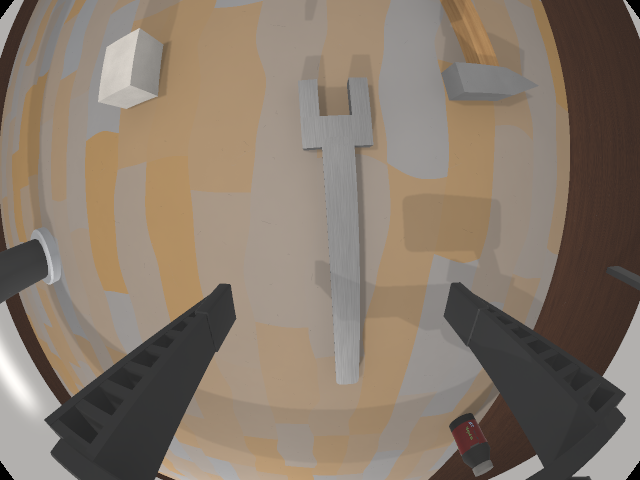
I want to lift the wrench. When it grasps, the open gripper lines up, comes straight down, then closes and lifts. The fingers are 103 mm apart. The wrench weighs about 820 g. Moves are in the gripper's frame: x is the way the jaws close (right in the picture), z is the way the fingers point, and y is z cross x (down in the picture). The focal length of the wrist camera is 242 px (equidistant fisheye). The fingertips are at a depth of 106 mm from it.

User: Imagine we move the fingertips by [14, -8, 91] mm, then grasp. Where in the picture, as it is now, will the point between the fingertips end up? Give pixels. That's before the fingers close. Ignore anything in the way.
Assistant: [352, 238]

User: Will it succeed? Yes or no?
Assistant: Yes

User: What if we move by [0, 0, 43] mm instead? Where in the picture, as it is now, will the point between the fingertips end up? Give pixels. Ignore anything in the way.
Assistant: [338, 270]

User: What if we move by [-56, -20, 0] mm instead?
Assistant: [219, 262]
